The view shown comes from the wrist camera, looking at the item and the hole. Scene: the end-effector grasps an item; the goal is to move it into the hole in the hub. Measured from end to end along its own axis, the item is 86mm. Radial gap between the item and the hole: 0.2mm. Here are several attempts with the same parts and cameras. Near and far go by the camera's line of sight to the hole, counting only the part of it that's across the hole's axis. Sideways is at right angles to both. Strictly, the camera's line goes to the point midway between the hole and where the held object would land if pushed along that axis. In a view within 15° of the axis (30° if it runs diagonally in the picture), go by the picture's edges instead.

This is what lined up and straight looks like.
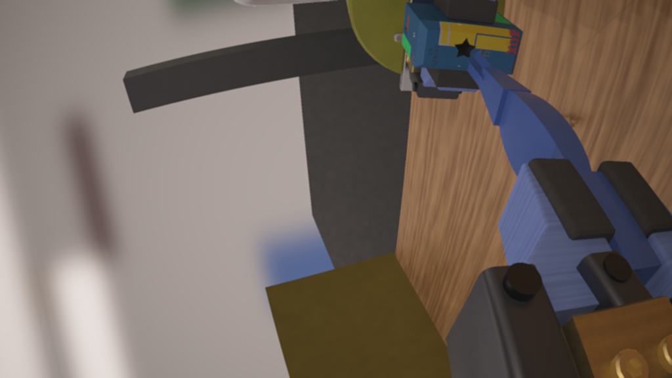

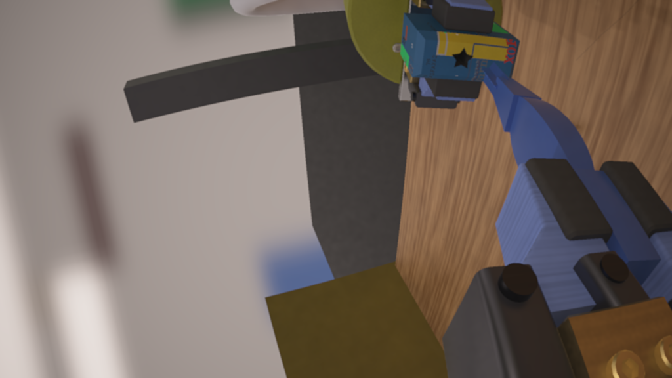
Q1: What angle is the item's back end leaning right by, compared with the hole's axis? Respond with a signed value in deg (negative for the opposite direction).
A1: -5

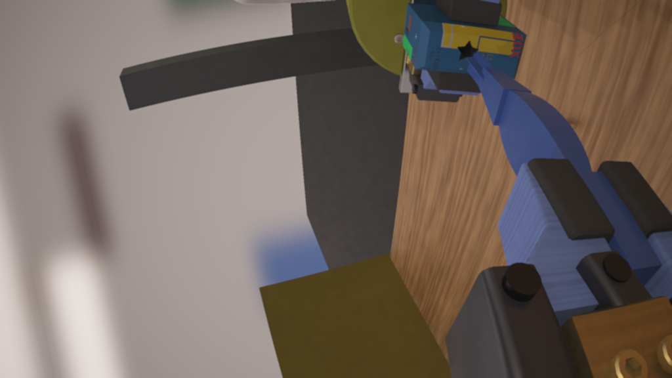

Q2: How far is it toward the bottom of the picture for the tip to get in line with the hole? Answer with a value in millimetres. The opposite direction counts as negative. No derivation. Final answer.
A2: -0.1

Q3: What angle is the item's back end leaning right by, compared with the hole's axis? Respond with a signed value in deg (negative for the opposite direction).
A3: 0

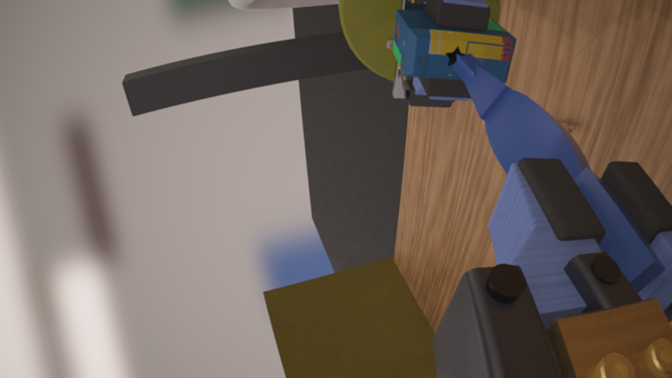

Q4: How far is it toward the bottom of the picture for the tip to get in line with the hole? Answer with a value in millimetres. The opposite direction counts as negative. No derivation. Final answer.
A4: 1.3

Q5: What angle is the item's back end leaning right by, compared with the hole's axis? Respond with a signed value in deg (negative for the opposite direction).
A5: 4

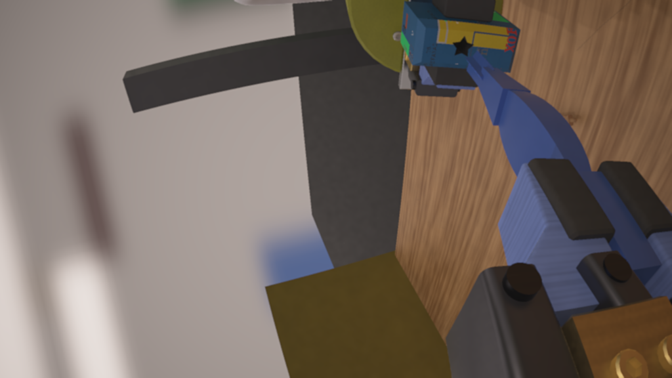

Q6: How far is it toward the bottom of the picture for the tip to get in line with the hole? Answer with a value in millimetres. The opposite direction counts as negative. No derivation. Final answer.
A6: 0.0

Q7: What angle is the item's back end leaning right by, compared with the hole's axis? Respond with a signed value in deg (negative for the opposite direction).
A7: 0

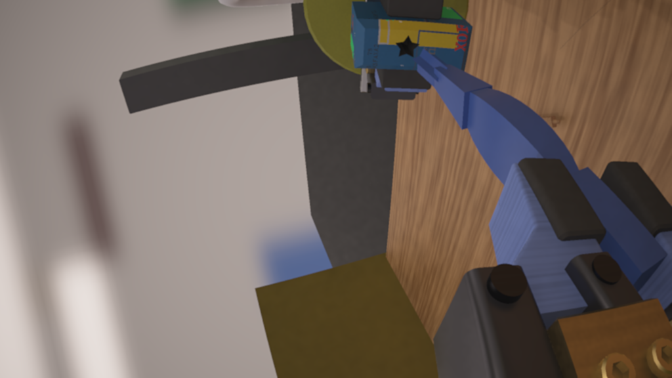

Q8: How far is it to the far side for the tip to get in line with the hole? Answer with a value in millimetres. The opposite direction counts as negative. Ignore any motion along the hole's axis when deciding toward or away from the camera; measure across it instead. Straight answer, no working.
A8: -1.8

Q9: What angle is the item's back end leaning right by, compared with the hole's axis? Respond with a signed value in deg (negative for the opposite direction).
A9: 12

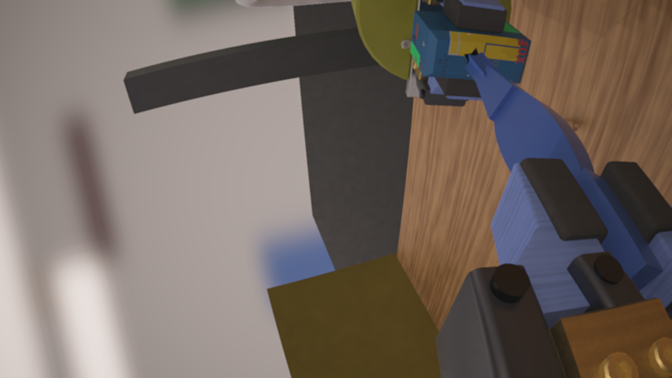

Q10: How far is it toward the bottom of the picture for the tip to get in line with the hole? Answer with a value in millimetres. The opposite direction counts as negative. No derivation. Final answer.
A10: 2.8

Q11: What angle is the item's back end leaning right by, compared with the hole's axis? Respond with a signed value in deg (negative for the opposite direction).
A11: 0

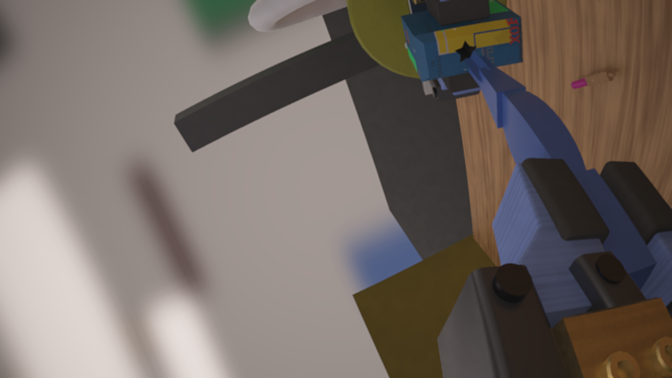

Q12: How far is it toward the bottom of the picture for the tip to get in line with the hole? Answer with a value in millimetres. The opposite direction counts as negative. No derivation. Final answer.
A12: 0.1

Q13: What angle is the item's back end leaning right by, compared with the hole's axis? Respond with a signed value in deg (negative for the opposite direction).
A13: 0
